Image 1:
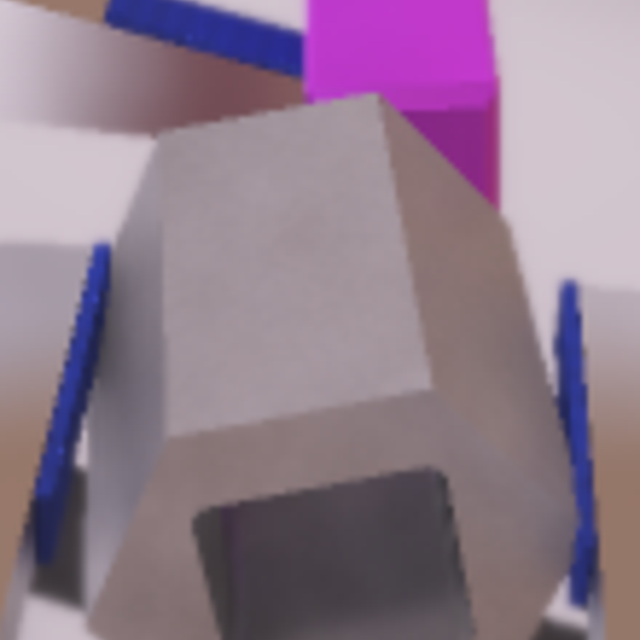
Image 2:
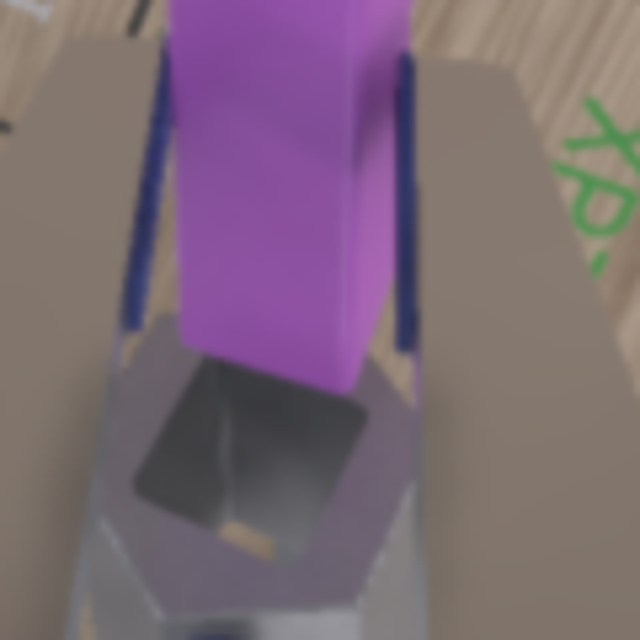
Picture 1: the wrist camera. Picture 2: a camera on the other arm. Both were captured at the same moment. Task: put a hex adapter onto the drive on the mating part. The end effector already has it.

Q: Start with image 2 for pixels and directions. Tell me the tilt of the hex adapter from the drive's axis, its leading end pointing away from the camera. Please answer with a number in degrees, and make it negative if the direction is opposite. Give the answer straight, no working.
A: -4
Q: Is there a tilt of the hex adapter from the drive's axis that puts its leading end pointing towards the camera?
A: yes
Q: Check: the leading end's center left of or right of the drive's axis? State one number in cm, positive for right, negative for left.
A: -0.28
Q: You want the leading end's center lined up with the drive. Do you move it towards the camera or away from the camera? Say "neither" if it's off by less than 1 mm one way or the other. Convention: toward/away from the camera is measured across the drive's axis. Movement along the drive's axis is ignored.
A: away
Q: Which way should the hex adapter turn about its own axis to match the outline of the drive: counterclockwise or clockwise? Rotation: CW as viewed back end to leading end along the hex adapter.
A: clockwise
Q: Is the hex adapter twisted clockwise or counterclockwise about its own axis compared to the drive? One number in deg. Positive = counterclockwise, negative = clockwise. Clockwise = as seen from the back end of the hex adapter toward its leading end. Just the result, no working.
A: 7
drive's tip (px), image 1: [405, 176]
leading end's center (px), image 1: [299, 259]
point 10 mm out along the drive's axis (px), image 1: [411, 275]
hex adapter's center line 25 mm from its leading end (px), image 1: [335, 565]
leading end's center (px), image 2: [251, 449]
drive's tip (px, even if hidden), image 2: [291, 306]
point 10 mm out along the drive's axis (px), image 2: [290, 393]
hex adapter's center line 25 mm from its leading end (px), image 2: [261, 619]
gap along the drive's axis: 0.74 cm
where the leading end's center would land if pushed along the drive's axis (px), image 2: [251, 384]
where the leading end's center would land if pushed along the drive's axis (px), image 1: [300, 186]
